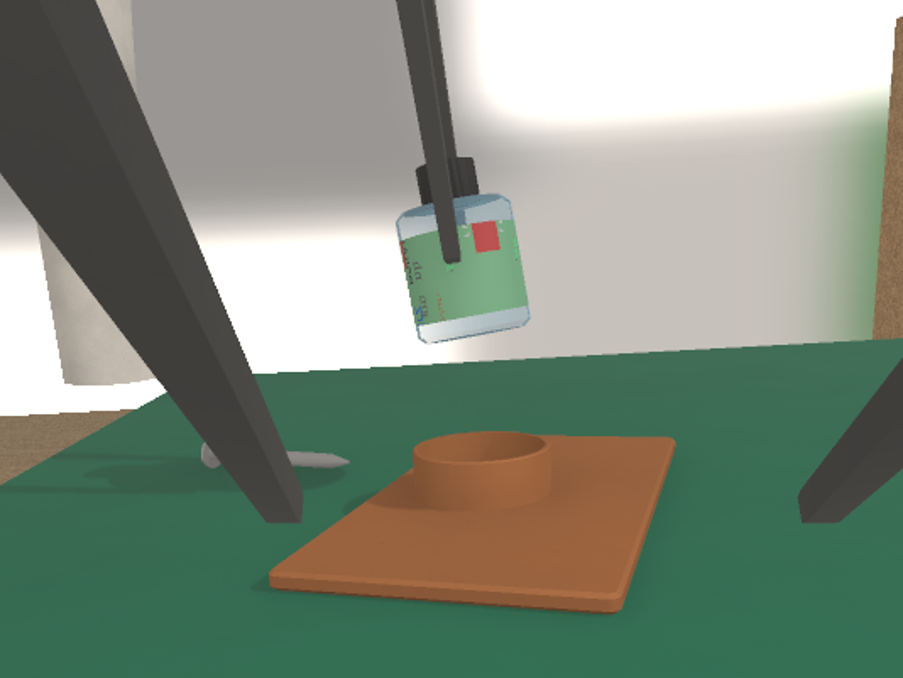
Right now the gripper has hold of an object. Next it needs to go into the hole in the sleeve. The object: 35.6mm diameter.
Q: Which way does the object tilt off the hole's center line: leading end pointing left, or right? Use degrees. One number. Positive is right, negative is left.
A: 8
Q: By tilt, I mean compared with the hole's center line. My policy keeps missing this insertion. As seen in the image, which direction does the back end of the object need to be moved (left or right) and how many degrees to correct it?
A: Right, 8 degrees
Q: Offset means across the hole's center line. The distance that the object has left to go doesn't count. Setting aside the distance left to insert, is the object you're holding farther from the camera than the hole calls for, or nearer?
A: Farther
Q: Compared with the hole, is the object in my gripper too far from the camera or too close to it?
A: It's too far from the camera.
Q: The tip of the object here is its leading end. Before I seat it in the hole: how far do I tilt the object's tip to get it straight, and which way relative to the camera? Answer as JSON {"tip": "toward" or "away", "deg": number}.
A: {"tip": "away", "deg": 5}
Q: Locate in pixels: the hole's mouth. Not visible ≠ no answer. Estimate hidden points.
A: [481, 445]
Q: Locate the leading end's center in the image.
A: [475, 334]
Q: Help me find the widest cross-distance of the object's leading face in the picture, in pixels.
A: 101
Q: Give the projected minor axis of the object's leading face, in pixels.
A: 3
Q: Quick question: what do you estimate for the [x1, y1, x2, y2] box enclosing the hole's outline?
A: [417, 432, 545, 461]
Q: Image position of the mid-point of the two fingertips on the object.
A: [458, 259]
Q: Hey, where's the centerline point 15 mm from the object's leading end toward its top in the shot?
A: [466, 286]
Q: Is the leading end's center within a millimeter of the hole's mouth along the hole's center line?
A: no
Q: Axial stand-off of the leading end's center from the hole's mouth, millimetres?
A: 29.5 mm
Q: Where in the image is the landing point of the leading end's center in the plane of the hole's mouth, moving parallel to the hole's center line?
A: [479, 428]
